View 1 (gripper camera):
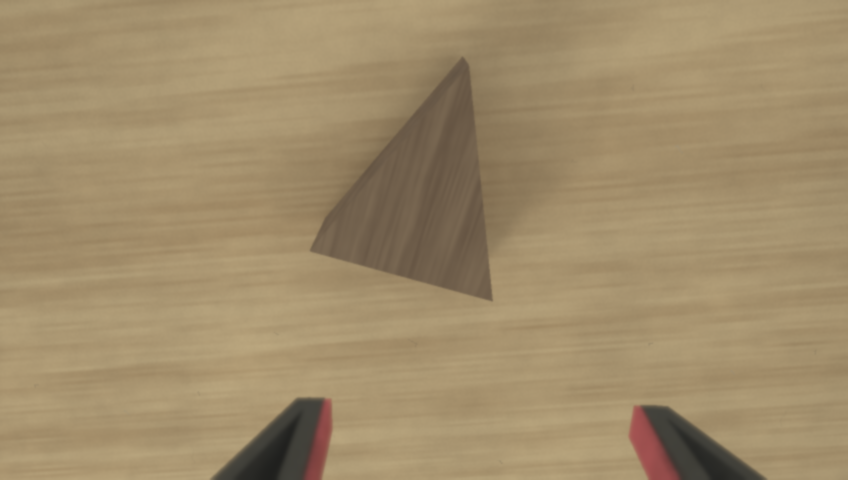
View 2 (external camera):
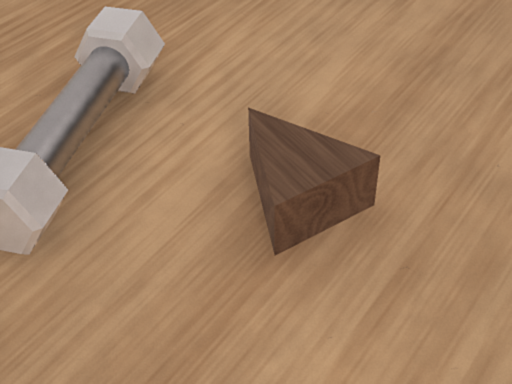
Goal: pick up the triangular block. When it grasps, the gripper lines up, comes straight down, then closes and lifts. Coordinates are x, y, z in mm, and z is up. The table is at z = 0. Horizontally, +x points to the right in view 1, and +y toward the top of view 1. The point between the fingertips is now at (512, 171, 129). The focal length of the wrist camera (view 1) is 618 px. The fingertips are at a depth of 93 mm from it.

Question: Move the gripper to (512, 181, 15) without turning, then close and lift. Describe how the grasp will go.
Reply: A finger hits the triangular block on the way in.

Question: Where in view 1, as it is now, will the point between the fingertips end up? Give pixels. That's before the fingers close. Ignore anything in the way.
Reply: (453, 169)

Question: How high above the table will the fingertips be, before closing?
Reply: 15 mm

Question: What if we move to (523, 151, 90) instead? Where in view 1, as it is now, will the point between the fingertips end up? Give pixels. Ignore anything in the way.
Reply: (515, 385)

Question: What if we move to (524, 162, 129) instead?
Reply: (559, 467)
